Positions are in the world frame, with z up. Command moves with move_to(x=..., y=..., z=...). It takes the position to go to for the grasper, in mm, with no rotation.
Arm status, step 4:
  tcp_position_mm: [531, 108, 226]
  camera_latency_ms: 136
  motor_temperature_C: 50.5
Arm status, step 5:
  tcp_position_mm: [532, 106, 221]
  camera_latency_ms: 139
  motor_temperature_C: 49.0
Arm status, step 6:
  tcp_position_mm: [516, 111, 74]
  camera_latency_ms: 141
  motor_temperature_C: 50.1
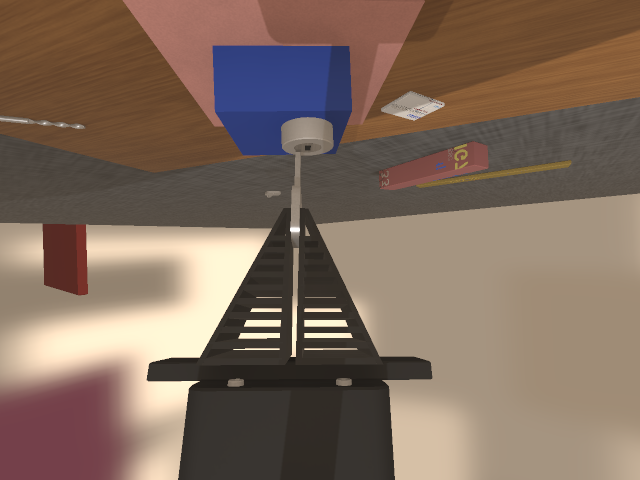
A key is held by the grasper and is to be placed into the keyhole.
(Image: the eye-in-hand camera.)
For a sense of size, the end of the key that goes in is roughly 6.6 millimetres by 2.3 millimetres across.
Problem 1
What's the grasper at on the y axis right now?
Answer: 111
